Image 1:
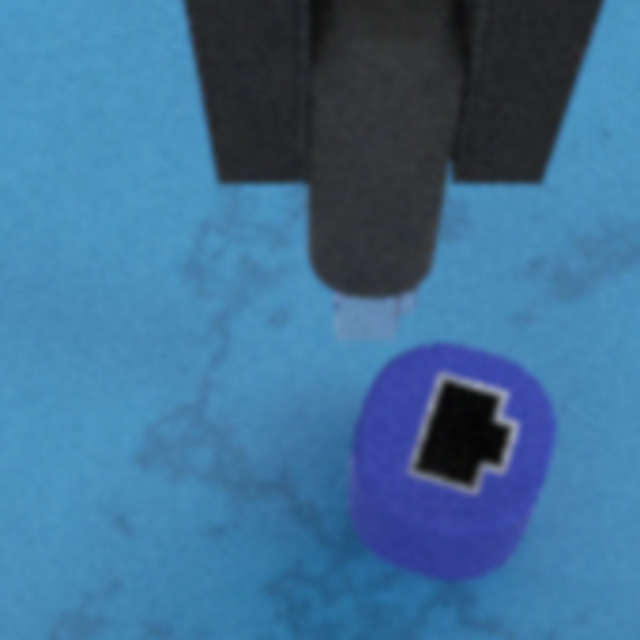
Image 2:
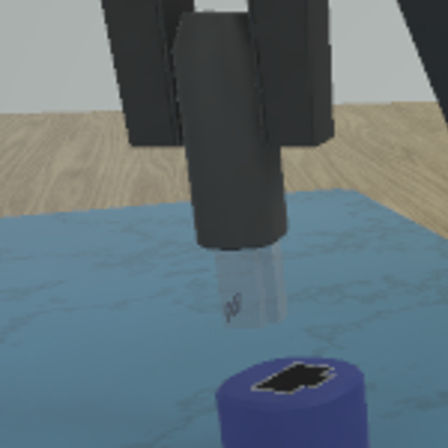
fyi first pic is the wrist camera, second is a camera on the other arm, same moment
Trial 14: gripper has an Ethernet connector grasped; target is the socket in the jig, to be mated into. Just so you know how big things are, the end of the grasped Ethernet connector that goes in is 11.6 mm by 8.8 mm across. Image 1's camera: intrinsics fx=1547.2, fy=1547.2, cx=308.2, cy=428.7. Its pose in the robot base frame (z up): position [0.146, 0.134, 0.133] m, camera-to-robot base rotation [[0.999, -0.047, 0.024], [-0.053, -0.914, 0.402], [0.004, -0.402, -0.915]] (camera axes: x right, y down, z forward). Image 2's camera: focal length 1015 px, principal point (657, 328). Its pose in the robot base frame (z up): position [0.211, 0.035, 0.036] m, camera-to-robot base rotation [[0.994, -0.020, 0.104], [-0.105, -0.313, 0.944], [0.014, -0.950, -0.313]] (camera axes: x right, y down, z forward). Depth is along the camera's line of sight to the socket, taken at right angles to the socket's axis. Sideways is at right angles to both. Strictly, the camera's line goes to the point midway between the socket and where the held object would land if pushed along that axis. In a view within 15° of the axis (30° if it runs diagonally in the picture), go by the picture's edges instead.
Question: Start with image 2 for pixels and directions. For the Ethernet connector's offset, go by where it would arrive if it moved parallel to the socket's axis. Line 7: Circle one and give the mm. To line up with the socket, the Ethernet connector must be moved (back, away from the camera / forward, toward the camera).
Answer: Forward, toward the camera, 17 mm
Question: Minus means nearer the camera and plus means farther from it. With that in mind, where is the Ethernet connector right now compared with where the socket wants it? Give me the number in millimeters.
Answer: +17 mm
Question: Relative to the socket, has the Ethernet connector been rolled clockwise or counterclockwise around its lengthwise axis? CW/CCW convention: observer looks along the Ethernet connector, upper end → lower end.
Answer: Counterclockwise
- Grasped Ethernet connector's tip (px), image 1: (364, 295)
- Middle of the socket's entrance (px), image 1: (458, 432)
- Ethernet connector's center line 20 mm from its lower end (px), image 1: (372, 200)
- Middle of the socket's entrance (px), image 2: (293, 378)
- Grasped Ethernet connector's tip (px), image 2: (253, 319)
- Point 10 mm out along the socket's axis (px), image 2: (287, 322)
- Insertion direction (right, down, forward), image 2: [-0.01, 0.95, 0.31]
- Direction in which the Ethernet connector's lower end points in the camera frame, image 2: [-0.02, 0.95, 0.32]
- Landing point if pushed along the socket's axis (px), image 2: (256, 350)
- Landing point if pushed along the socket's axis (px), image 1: (362, 320)
